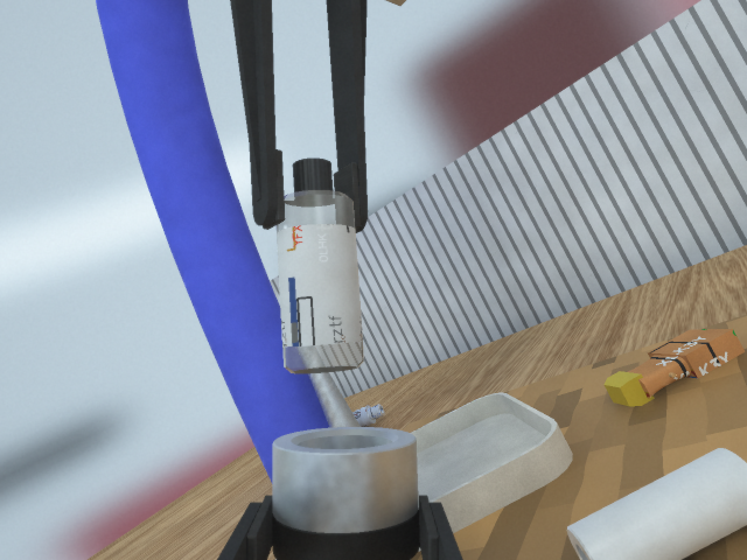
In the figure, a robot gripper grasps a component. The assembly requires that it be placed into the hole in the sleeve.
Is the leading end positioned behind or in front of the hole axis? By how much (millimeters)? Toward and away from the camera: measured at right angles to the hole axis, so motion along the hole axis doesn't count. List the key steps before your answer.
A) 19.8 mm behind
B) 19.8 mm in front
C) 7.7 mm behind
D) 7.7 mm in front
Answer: Leading end at [324, 369], hole at [345, 438]
Gap along the axis ≈ 18.5 mm
Pushed straight in, it lands at [325, 427]
Its miss has a component of 11.1 px away from the viewer
Scale that way ≈ 0.56 px/mm
Offset = 11.1 / 0.56 = 19.8 mm
Answer: A
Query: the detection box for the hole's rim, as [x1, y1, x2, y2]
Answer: [296, 430, 392, 448]
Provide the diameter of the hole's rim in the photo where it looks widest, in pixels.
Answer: 96 px
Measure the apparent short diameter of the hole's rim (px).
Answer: 18 px
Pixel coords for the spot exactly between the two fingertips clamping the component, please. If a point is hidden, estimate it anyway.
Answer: [312, 228]
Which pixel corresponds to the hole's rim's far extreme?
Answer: [344, 430]
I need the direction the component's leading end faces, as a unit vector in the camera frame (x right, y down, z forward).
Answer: [0.07, 0.99, -0.09]
